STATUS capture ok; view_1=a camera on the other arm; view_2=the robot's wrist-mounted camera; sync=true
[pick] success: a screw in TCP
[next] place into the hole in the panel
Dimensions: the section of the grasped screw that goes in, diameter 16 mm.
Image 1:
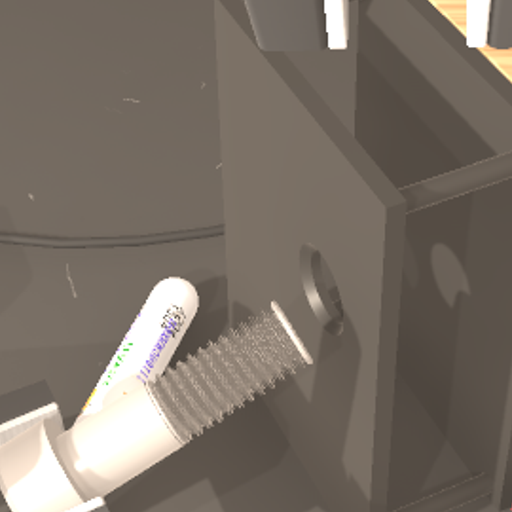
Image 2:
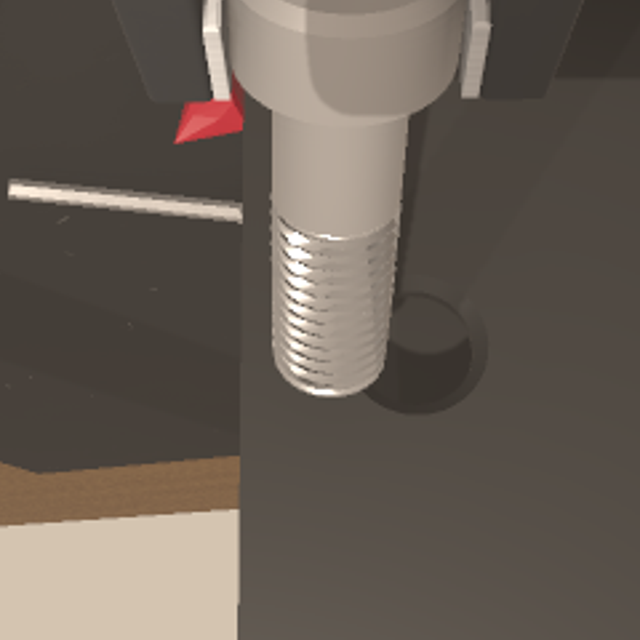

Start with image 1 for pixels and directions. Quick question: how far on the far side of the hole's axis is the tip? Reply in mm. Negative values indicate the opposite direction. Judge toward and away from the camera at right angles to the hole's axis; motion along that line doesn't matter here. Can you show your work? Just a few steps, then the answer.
Image 1: tip at (294, 331), hole at (320, 289)
Image 2: tip at (329, 353), hole at (414, 343)
Let g be the gap along the axis, d the offset away from image 1's camera, and s the offset downward in image 1
s ≈ 6.4 mm
In image 1 it looks 8.1 mm out along the axis: 0.95 g + 0.32 d = 8.1
In image 2 it looks -4.1 mm out along the axis: 0.29 g + 0.86 d + 0.42 s = -4.1
Solving: g = 12.6 mm, d = -12.1 mm
Final answer: -12.1

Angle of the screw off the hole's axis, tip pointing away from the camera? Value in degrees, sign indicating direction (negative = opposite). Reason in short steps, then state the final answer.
If it were straight, the screw would be seen about 73° from end-on
It's seen about 91° from end-on
Its back end leans 91 - 73 = 18° farther from the camera, so its tip points closer to the camera
Final answer: -18

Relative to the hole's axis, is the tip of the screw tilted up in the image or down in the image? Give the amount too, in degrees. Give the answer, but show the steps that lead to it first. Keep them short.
Tip at (294, 331)
50 mm back along its center line: (91, 459)
If it were straight, that would be at (67, 413)
The difference has a component of 53.8 px down in the image
At about 4.98 px/mm, that's 53.8 / 4.98 = 10.8 mm
Its back end leans asin(10.8 / 50) = 12° that way, so its tip points up in the image
Final answer: 12 degrees up
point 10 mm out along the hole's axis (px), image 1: (279, 304)
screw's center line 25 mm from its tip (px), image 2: (334, 230)
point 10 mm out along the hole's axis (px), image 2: (419, 323)
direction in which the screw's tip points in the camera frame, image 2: [0.04, 0.69, 0.72]
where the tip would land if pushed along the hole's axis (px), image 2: (328, 377)
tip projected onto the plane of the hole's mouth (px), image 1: (348, 311)
